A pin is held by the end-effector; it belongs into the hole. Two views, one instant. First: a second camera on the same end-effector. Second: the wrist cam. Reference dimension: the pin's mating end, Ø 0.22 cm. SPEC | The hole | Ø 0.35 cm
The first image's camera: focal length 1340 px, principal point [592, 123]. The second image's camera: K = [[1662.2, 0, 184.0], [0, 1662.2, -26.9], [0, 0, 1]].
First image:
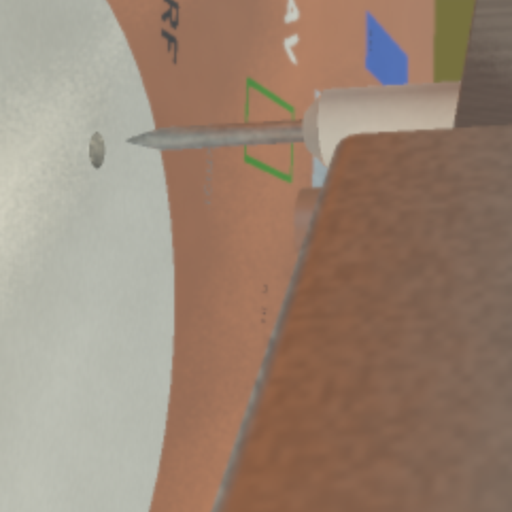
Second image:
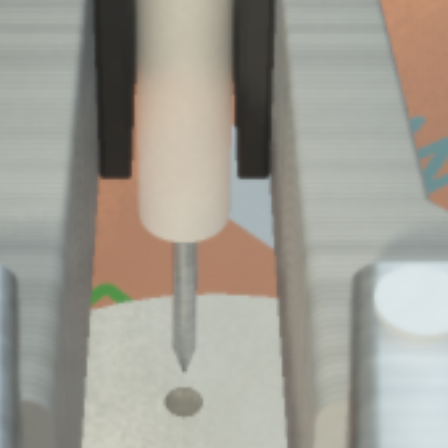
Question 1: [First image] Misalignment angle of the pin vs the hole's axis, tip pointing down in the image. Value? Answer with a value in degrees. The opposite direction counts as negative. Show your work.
Tip at [127, 140]
20 mm back along its center line: [334, 129]
If it were straight, that would be at [333, 137]
The difference has a component of 8.1 px up in the image
At about 10.53 px/mm, that's 8.1 / 10.53 = 0.8 mm
Its rear end leans asin(0.8 / 20) = 2° that way, so its tip points down in the image
Answer: 2
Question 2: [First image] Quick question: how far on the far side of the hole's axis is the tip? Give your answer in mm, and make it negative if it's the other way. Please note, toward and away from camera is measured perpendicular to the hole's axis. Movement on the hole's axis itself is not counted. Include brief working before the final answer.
The first image: tip at [127, 140], hole at [97, 150]
The second image: tip at [184, 371], hole at [183, 401]
Let g be the gap along the axis, d the offset away from the first image's camera, and s the offset downward in the first image
s ≈ -0.8 mm
In the first image it looks 2.7 mm out along the axis: 0.91 g + 0.4 d = 2.7
In the second image it looks 0.0 mm across the axis (right is positive): 0.55 d + 0.84 s = 0.0
Solving: g = 2.4 mm, d = 1.2 mm
Answer: 1.2
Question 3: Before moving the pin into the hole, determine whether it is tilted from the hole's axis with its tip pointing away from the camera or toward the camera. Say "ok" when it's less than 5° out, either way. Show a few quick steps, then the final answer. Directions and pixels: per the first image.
If it were straight, the pin would be seen about 67° from end-on
It's seen about 69° from end-on
Its rear end leans 69 - 67 = 2° away from the camera, so its tip points toward the camera
Answer: ok
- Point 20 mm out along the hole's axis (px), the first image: [304, 146]
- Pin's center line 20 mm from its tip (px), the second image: [184, 206]
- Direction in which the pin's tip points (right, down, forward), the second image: [0.00, 0.83, 0.56]
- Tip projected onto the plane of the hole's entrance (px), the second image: [183, 388]
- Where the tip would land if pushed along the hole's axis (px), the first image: [102, 141]
